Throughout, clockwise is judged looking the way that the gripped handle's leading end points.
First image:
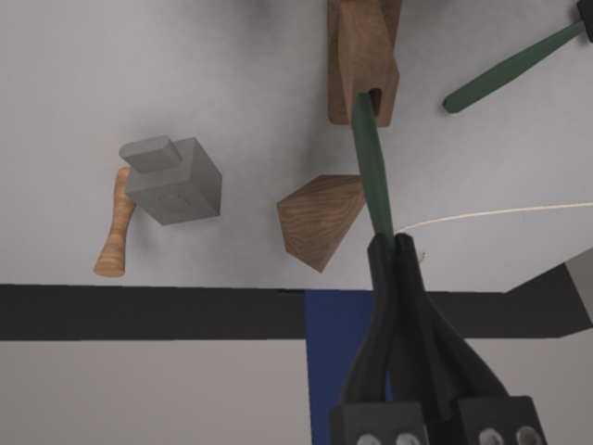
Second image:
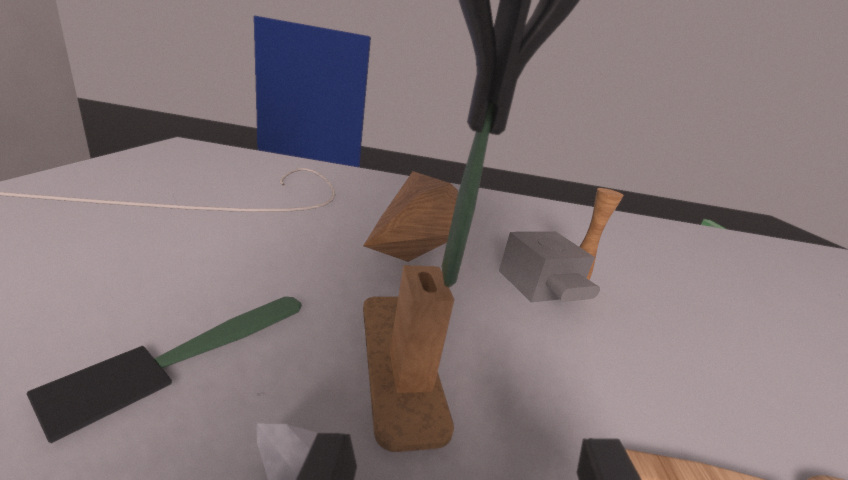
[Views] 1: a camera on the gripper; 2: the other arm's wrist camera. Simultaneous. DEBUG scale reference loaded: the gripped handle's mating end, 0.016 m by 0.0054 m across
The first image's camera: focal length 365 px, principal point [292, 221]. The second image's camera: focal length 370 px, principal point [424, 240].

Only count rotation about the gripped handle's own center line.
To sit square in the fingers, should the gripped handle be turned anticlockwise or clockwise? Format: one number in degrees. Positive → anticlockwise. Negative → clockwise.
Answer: 0
